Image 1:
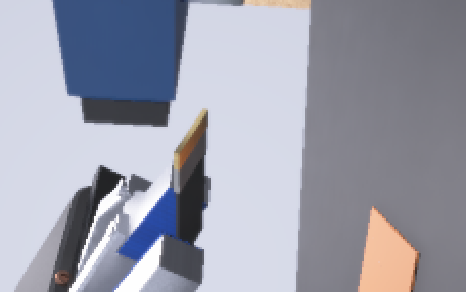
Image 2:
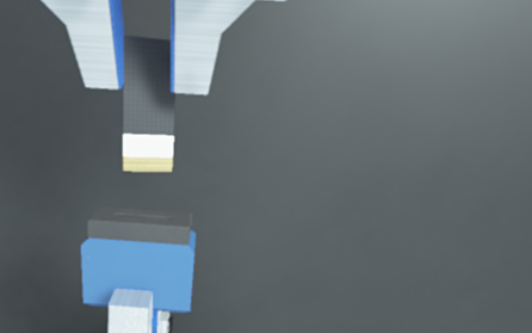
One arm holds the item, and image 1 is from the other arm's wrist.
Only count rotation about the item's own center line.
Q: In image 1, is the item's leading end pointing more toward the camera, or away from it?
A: Toward
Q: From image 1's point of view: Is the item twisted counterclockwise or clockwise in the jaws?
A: Clockwise
